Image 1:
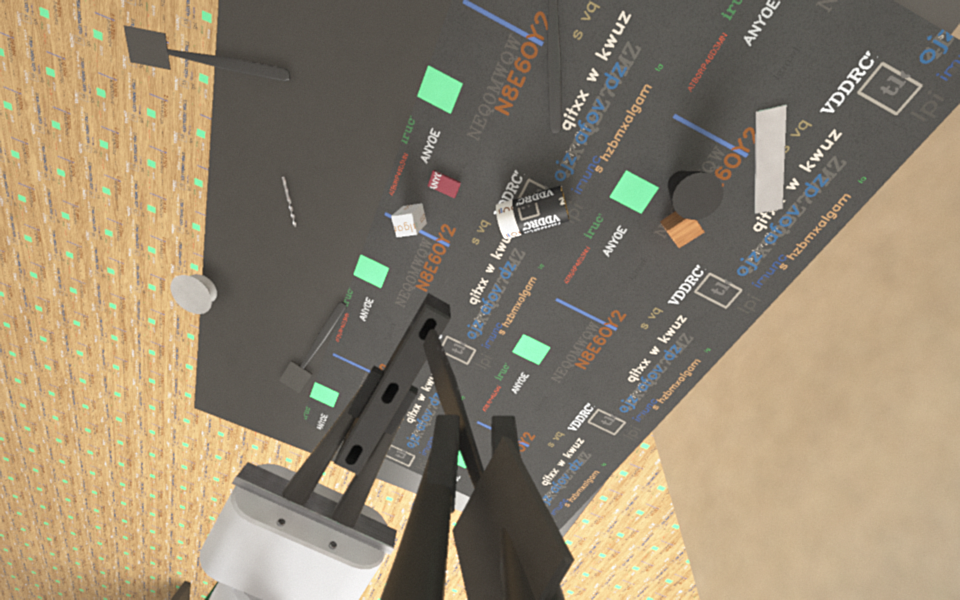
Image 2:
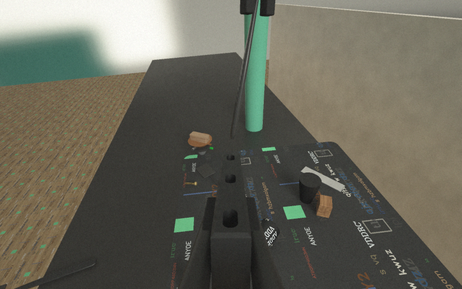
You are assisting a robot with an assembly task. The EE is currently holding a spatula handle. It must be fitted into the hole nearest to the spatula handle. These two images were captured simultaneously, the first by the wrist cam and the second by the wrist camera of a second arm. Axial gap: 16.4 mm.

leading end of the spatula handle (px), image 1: [429, 336]
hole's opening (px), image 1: [427, 329]
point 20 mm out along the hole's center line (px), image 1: [426, 338]
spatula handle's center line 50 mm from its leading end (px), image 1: [443, 377]
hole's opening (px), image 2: [230, 157]
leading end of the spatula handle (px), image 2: [232, 138]
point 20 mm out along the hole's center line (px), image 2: [230, 134]
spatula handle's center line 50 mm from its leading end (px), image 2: [243, 74]
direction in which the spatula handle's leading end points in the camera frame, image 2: [-0.17, 0.95, 0.25]
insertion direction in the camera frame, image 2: [0.00, 0.97, 0.25]
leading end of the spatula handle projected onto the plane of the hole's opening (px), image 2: [232, 157]
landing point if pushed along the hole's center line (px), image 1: [430, 329]
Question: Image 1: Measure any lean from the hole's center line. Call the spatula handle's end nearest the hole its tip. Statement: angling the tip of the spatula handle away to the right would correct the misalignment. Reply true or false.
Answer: true
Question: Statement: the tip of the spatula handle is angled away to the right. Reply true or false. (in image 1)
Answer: false
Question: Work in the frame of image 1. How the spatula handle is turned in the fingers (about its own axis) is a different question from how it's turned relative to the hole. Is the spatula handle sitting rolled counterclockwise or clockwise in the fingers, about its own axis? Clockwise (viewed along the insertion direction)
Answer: clockwise
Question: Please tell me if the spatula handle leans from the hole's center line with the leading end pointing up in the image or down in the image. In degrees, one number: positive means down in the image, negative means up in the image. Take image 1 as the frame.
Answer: -5
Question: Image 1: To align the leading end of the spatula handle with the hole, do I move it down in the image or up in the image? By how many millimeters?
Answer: down, 0.1 mm
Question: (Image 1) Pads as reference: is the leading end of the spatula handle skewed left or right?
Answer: left
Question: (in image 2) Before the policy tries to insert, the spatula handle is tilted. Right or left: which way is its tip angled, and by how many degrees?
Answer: Left, 10 degrees
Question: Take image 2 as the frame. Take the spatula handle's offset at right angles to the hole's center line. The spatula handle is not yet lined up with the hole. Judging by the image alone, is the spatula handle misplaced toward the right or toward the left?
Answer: Toward the right
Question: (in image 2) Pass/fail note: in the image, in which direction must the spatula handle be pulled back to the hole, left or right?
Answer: Left
